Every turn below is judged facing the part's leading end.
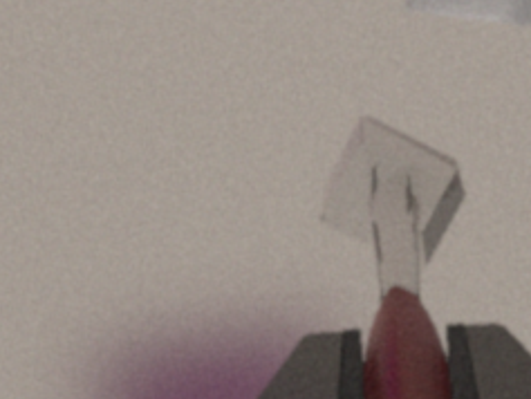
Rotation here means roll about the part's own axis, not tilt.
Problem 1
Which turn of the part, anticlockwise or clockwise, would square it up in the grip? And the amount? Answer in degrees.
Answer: Clockwise, 31°
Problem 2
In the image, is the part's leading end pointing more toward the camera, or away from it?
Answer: Away
